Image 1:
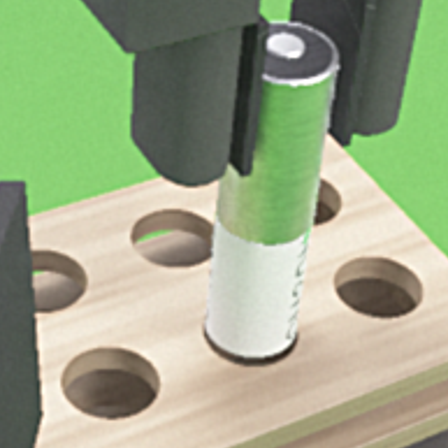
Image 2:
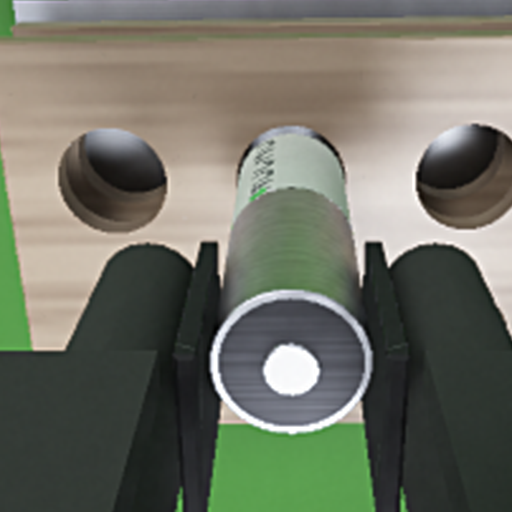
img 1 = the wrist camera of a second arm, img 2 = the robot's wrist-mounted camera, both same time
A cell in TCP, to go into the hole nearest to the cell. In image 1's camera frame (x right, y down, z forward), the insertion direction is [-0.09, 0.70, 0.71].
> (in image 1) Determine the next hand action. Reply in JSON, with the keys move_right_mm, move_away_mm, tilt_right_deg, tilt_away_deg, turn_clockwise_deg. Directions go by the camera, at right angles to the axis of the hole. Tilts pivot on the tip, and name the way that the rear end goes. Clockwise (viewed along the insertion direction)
{"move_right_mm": 0.2, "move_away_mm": -0.2, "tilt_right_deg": 0, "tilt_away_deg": 0, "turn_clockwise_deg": 0}
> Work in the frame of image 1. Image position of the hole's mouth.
x=250, y=332
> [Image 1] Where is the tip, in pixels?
x=250, y=325
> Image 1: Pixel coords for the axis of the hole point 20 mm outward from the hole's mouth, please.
x=260, y=258
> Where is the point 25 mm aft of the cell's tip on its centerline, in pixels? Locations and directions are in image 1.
x=262, y=230
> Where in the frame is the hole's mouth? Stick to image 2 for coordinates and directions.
x=291, y=180
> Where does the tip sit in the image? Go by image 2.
x=291, y=185
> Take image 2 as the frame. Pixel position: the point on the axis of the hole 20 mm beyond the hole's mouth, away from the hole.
x=291, y=218
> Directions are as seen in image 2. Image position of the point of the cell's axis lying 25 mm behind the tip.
x=291, y=236
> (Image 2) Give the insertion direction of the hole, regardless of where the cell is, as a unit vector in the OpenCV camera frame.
[0.00, -0.46, 0.89]
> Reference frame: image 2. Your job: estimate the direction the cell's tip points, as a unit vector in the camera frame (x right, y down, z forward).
[0.00, -0.47, 0.88]
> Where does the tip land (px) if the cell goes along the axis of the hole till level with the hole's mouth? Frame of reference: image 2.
x=291, y=182
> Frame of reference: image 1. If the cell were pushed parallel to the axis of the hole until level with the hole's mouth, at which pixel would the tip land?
x=249, y=331
